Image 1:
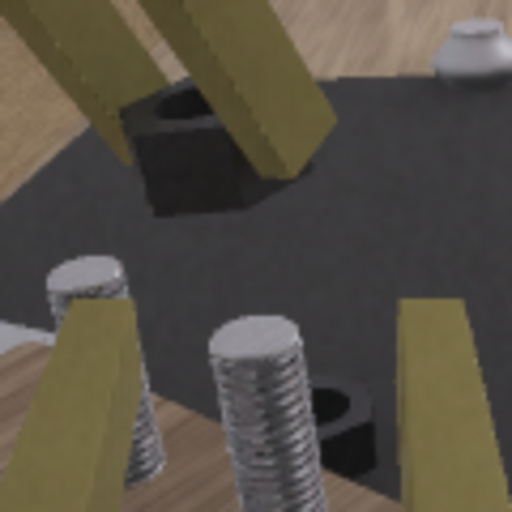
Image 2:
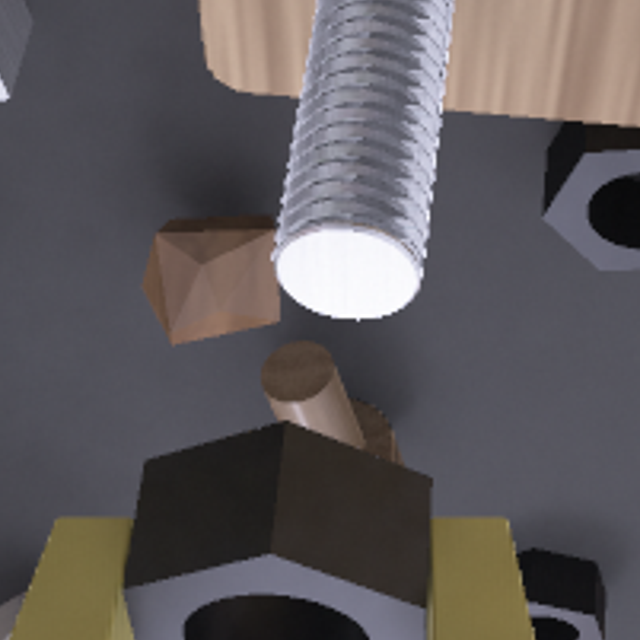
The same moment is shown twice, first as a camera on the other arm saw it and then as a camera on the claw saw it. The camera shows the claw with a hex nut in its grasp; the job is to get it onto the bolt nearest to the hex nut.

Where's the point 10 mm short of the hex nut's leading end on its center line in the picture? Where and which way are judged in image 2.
[280, 605]
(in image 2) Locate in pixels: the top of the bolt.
[346, 276]
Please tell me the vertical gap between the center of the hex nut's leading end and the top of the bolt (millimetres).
29.7
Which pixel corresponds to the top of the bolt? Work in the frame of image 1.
[254, 335]
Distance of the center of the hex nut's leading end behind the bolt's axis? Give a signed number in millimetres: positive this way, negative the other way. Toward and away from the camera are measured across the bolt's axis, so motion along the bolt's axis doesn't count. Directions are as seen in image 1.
-2.9
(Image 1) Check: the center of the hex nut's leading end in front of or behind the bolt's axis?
In front
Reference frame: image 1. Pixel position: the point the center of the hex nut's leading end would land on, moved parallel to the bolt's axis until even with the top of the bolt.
[251, 344]
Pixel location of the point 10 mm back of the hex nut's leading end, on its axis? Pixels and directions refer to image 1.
[210, 120]
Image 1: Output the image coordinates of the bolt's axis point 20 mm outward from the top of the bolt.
[236, 227]
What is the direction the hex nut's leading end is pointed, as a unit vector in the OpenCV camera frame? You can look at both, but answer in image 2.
[0.06, -0.84, 0.54]
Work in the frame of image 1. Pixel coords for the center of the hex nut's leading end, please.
[224, 179]
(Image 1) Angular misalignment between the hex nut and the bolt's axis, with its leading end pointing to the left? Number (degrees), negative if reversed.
-4
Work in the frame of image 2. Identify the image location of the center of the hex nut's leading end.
[291, 511]
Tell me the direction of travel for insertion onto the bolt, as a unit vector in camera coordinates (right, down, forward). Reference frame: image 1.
[0.12, 0.88, 0.45]
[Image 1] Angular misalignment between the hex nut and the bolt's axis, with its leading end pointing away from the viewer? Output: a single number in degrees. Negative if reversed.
0
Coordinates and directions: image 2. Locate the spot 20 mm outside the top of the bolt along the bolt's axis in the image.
[323, 439]
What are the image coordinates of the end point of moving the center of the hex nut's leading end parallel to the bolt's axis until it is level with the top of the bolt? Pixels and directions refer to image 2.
[328, 260]
